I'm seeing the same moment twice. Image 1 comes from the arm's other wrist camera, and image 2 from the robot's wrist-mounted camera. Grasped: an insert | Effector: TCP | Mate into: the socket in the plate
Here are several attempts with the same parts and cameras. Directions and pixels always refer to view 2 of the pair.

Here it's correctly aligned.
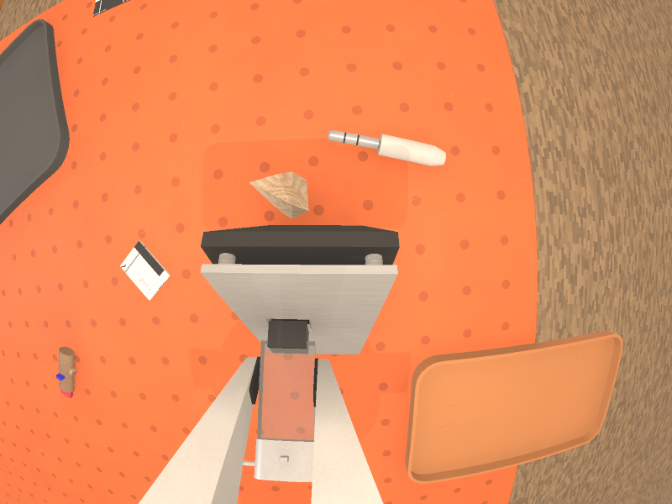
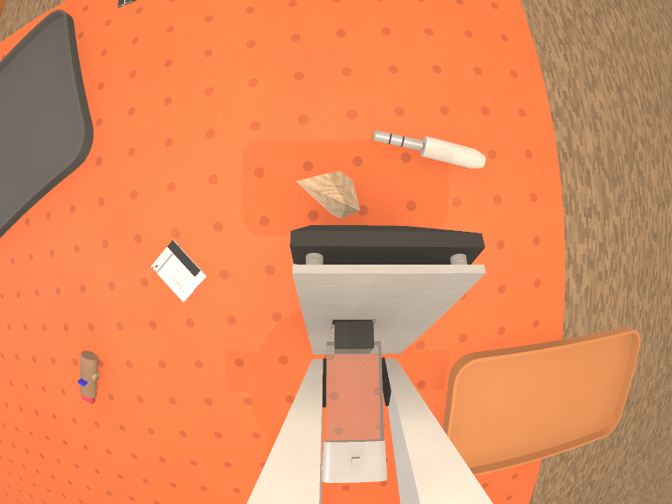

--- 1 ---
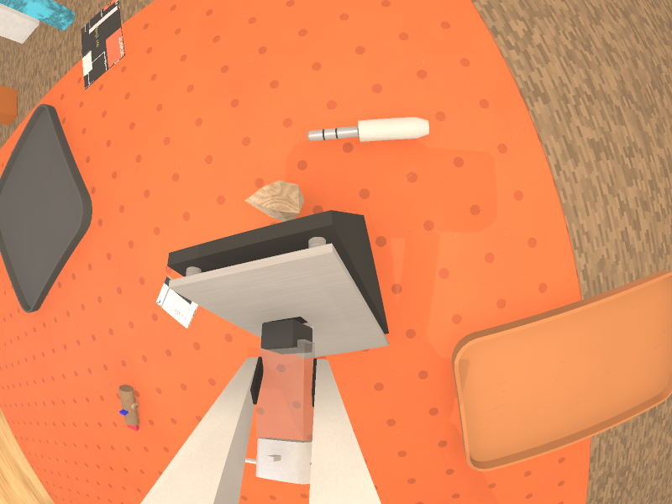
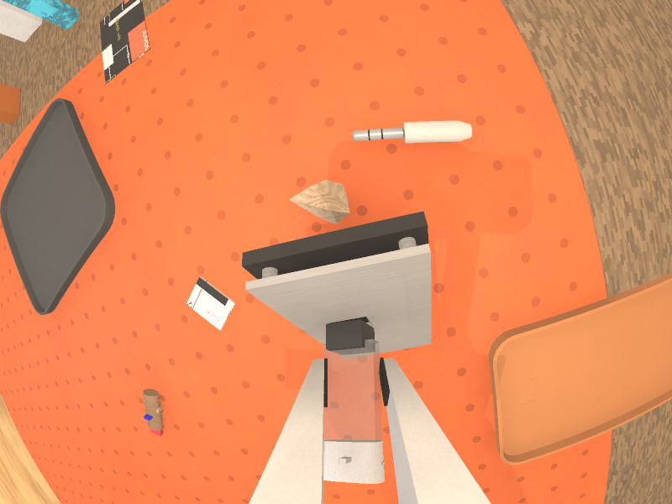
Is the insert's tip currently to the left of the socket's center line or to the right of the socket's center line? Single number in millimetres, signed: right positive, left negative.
0.4
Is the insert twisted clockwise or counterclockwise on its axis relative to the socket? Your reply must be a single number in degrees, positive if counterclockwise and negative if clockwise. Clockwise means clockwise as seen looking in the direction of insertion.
10
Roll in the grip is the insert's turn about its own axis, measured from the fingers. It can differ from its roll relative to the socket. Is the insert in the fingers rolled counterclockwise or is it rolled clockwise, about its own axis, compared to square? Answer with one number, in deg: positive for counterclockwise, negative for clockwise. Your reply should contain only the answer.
27

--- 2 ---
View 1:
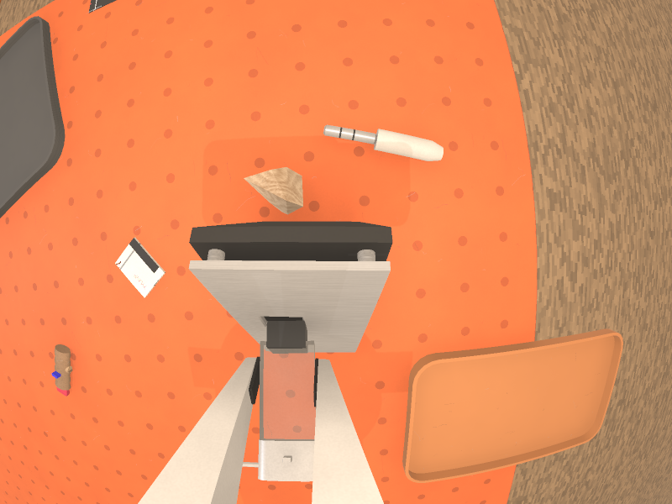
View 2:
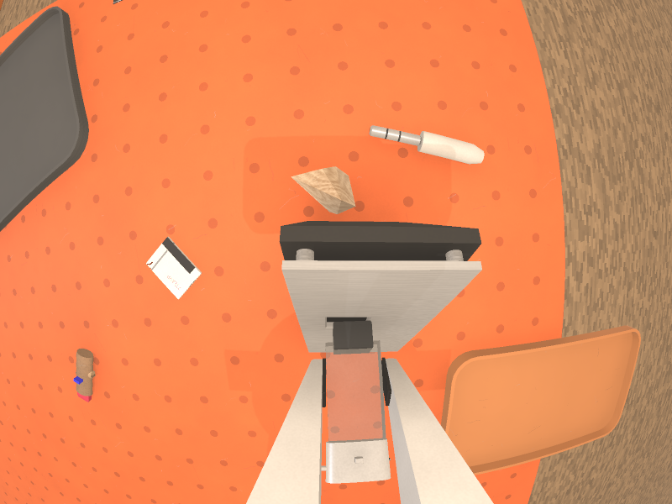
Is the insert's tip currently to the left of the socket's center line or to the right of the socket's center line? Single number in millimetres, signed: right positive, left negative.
1.6
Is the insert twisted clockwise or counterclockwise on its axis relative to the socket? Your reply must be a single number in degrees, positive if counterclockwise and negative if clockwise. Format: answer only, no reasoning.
0
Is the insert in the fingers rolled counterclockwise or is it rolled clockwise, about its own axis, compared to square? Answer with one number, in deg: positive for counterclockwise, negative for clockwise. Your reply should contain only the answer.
0
